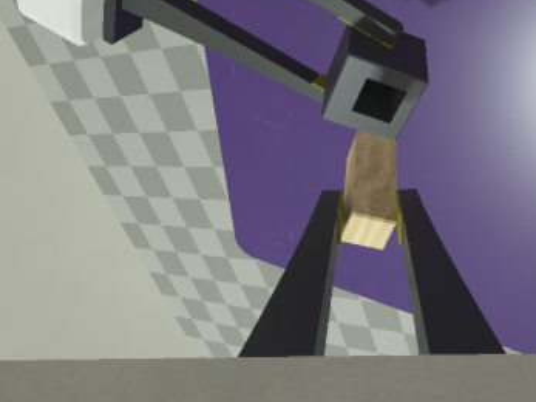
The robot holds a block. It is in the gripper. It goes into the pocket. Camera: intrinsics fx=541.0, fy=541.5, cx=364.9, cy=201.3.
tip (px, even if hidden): (371, 148)
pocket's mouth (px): (378, 101)
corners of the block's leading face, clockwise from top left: (359, 130), (393, 139), (382, 164), (349, 156)
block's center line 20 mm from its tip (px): (369, 186)
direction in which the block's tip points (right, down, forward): [0.03, -0.73, 0.69]
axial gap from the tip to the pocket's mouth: 29.0 mm
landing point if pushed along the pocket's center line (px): (372, 100)
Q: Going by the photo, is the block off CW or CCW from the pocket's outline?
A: It's off 5° CCW.
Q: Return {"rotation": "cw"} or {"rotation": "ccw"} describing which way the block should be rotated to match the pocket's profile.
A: {"rotation": "cw"}
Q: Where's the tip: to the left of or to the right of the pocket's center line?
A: left
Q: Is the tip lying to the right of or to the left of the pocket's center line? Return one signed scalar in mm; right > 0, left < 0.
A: -2.4
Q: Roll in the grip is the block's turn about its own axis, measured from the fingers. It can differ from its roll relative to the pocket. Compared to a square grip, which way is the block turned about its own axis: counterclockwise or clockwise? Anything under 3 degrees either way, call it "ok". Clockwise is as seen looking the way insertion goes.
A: clockwise
